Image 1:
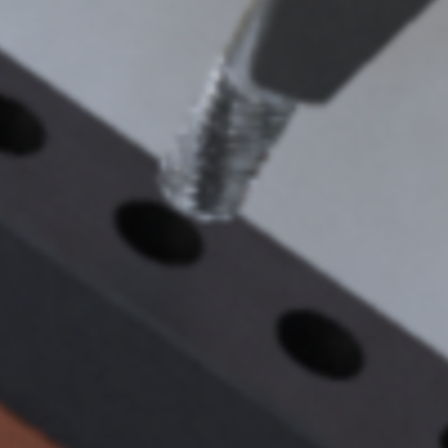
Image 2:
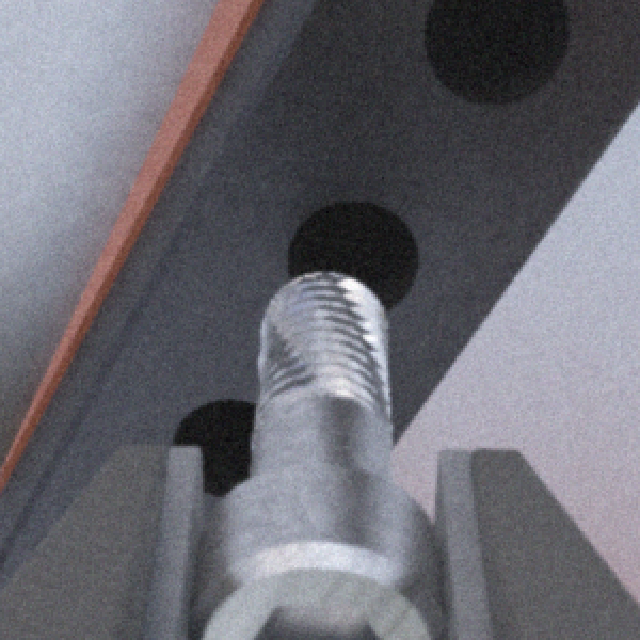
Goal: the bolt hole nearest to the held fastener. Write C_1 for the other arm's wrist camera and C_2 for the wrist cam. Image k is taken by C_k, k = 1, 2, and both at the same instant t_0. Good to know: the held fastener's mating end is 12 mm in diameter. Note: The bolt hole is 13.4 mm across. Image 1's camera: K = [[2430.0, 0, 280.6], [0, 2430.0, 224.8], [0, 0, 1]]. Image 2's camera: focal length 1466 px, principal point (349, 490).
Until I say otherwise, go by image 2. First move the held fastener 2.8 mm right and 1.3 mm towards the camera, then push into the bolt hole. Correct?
Yes. It's already straight, so go ahead.
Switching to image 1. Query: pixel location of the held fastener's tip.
(198, 193)
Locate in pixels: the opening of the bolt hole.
(159, 232)
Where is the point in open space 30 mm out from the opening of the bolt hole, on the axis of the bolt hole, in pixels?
(249, 64)
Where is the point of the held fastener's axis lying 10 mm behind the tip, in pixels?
(228, 137)
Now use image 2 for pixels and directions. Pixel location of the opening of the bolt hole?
(353, 262)
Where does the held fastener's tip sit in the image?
(325, 324)
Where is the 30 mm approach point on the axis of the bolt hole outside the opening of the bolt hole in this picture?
(357, 429)
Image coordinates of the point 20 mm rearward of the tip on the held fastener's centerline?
(322, 443)
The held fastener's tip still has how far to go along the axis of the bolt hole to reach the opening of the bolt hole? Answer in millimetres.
10.2 mm
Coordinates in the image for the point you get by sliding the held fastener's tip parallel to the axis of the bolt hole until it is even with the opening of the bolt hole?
(325, 273)
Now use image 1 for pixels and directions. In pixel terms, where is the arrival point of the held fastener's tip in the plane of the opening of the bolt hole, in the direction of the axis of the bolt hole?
(168, 248)
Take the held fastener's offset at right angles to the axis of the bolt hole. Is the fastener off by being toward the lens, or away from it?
Toward the lens, 2.3 mm.
